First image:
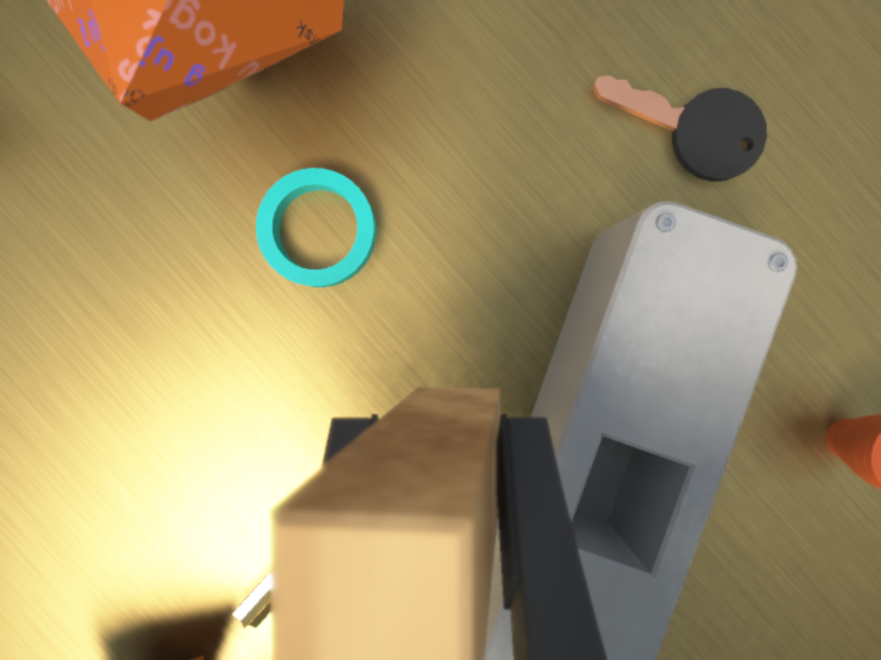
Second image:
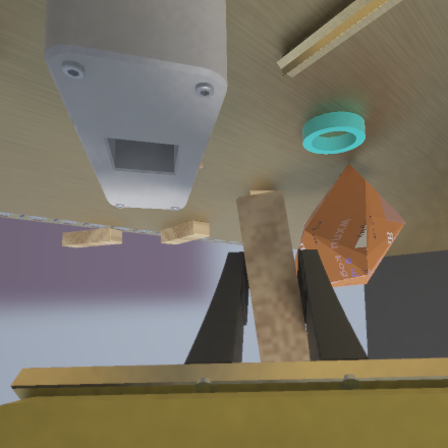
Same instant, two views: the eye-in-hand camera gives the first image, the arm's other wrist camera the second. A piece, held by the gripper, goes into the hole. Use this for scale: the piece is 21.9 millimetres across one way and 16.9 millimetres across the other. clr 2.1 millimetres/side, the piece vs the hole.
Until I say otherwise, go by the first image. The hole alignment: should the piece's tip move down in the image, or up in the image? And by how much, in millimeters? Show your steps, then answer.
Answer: Tip at [459, 439], hole at [627, 506]
Gap along the axis ≈ 11.5 mm
Pushed straight in, it lands at [457, 429]
Its miss has a component of 76.7 px up in the image
Scale that way ≈ 4.41 px/mm
Offset = 76.7 / 4.41 = 17.4 mm
So: Down, 17.4 mm
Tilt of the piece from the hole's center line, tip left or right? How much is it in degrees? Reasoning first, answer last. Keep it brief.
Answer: Tip at [459, 439]
50 mm back along its center line: [421, 525]
If it were straight, that would be at [472, 519]
The difference has a component of 50.1 px left
At about 7.91 px/mm, that's 50.1 / 7.91 = 6.3 mm
Its back end leans asin(6.3 / 50) = 7° that way, so its tip points right
So: Right, 7°
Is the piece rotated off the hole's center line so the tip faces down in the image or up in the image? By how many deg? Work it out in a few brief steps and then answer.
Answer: Tip at [459, 439]
50 mm back along its center line: [421, 525]
If it were straight, that would be at [472, 519]
The difference has a component of 7.5 px down in the image
At about 7.86 px/mm, that's 7.5 / 7.86 = 1.0 mm
Its back end leans asin(1.0 / 50) = 1° that way, so its tip points up in the image
So: Up, 1°
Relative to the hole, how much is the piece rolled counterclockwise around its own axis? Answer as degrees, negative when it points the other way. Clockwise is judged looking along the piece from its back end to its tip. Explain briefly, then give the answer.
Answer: Across its tip, its midline runs from [423, 438] to [495, 440]
Matched to the hole, that would run from [425, 427] to [493, 452]
So it's rolled about 19° counterclockwise
So: 19
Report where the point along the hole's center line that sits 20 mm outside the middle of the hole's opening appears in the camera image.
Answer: [659, 538]
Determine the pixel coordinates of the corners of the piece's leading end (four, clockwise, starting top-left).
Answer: [423, 391], [495, 392], [495, 488], [423, 485]
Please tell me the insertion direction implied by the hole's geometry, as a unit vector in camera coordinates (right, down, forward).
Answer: [0.00, -0.02, 1.00]
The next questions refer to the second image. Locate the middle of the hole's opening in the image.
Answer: [144, 159]
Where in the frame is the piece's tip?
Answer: [260, 201]
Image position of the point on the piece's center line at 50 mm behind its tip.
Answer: [281, 331]
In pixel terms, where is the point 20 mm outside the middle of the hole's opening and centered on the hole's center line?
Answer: [144, 216]
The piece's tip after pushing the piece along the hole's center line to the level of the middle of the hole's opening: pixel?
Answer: [259, 172]
